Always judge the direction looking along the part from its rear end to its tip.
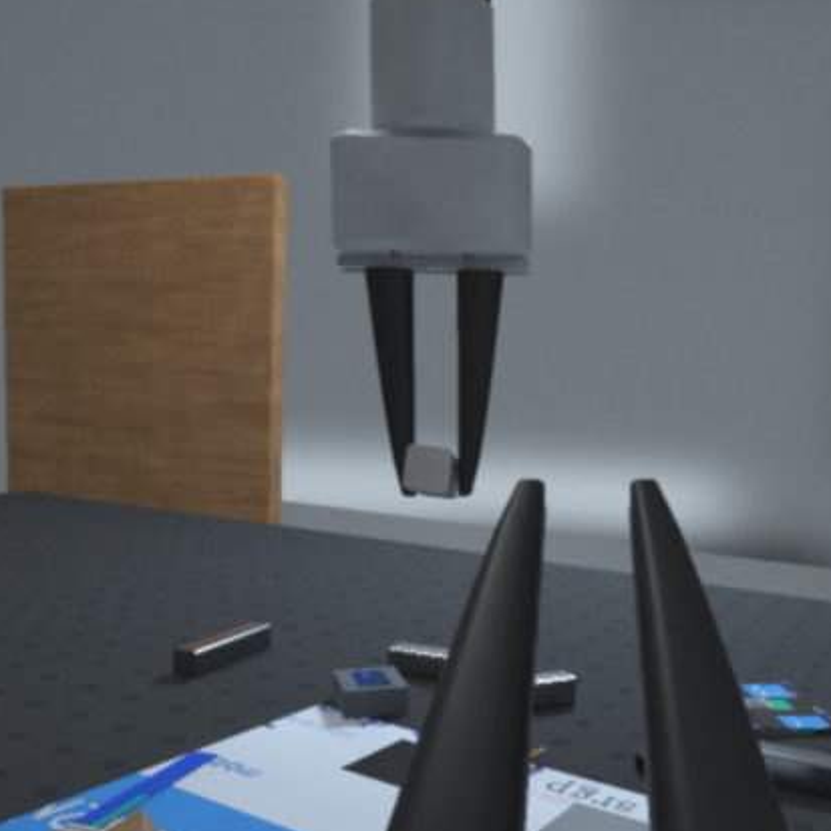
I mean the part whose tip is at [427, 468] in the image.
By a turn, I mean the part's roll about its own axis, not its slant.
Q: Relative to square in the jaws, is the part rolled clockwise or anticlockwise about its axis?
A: anticlockwise
